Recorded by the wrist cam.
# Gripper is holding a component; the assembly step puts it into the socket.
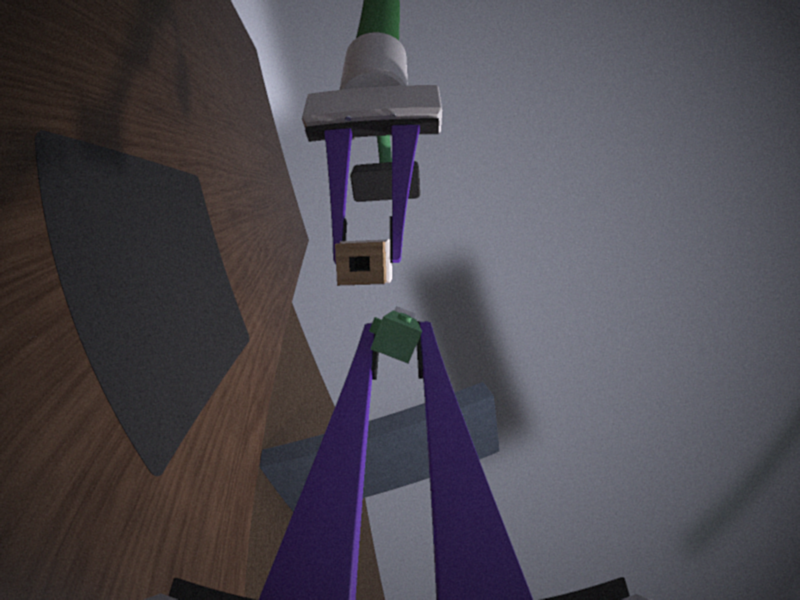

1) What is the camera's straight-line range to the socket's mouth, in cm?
18.0 cm
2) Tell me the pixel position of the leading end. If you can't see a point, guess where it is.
[403, 316]
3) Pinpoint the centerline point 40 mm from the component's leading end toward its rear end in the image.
[397, 337]
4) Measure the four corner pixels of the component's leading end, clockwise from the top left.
[396, 306], [414, 313], [409, 326], [391, 318]
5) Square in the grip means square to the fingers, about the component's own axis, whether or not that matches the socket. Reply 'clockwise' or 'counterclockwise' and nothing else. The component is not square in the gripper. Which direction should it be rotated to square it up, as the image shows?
counterclockwise
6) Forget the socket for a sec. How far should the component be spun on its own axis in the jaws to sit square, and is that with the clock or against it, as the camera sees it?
23 degrees against the clock
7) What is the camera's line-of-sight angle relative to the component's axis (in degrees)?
12°
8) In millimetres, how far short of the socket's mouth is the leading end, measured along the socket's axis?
Hard to tell when looking along the axis: probably 0 to 17 mm. A look from the side would help.
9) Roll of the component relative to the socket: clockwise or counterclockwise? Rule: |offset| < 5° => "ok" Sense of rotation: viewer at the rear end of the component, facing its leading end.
Clockwise
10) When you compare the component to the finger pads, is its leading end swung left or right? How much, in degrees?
Right, 3°
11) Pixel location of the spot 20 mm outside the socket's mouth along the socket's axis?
[353, 266]
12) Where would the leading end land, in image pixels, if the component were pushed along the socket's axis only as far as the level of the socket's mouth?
[403, 313]
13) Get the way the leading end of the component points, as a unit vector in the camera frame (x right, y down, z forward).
[0.07, -0.16, 0.99]
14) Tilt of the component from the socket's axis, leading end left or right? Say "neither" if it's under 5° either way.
neither
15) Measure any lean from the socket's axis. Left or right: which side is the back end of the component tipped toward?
Left
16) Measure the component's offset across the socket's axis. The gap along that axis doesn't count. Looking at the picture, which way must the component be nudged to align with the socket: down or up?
Up
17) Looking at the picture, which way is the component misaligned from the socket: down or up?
Down
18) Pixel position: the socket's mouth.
[359, 263]
